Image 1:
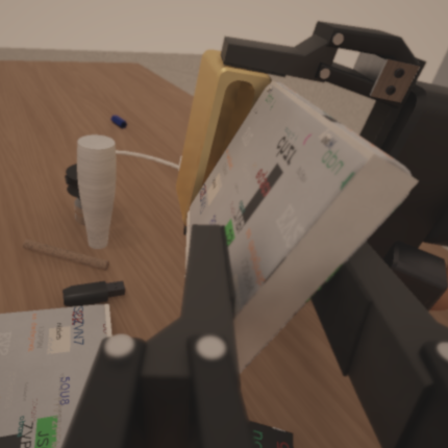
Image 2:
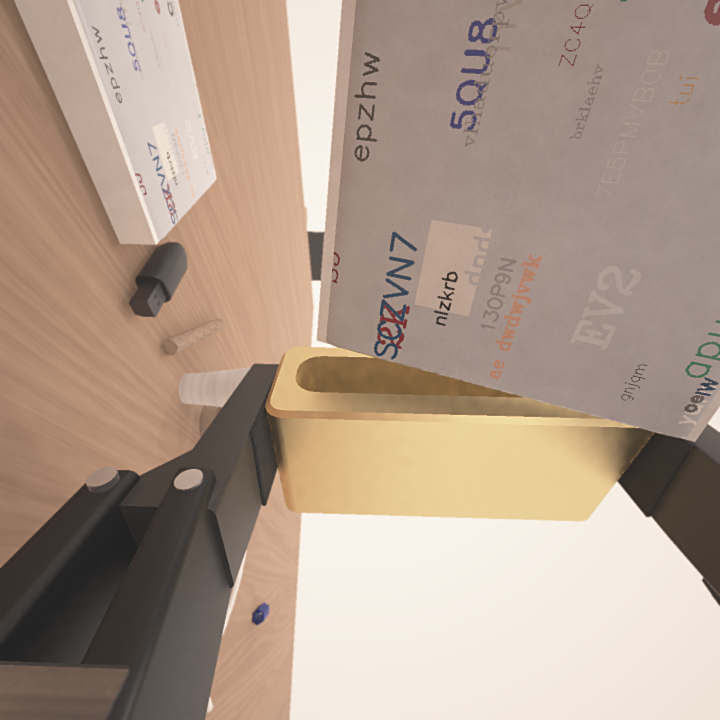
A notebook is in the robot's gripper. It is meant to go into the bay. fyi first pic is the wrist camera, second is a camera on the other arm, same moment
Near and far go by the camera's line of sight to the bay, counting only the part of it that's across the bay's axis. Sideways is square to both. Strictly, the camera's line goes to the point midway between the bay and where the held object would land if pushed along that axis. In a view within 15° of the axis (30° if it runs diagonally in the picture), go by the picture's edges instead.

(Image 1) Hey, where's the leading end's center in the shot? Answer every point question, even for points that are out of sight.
(236, 157)
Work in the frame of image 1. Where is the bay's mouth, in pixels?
(222, 159)
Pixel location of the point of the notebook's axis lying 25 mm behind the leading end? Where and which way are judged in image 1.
(242, 174)
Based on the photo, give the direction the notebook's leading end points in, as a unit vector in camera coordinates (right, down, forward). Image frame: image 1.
[0.02, -0.47, 0.88]
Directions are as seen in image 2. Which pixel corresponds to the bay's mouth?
(455, 376)
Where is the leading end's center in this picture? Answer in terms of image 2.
(484, 373)
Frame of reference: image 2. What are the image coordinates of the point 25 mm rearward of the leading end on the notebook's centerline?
(518, 269)
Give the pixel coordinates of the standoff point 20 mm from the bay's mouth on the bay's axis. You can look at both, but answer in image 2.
(471, 308)
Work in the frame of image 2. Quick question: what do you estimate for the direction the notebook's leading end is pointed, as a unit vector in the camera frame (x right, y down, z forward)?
[-0.12, 0.89, 0.44]
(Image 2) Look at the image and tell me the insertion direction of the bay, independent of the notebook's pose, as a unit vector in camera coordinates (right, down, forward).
[-0.01, 0.80, 0.60]
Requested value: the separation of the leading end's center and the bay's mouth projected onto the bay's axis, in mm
5.6
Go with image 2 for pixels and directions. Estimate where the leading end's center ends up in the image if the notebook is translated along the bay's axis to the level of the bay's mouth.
(479, 391)
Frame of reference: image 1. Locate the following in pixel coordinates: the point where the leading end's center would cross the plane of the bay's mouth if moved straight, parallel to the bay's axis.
(234, 152)
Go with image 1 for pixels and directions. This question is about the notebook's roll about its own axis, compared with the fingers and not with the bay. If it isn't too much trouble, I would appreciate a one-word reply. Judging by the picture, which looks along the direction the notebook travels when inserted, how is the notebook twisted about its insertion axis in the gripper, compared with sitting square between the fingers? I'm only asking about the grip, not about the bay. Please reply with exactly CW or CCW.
CW
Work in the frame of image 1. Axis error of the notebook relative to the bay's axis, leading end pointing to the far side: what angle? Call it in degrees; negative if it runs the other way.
11.1
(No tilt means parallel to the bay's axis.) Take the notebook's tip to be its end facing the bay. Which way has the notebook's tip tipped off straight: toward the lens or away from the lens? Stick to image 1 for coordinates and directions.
Away from the lens, by 11.1°.
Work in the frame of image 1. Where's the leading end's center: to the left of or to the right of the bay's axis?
right
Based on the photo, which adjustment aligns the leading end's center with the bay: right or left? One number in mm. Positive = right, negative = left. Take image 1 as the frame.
-7.4
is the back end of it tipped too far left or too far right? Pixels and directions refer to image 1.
left
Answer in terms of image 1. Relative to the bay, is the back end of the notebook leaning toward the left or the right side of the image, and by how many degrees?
Toward the left side, 4.1 degrees
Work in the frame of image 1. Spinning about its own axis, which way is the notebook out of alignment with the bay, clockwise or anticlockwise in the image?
It's out clockwise.
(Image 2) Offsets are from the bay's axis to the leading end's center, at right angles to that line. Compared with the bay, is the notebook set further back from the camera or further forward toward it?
Further forward
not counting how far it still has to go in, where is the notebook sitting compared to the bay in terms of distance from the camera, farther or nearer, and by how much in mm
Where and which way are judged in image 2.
nearer, 3.5 mm
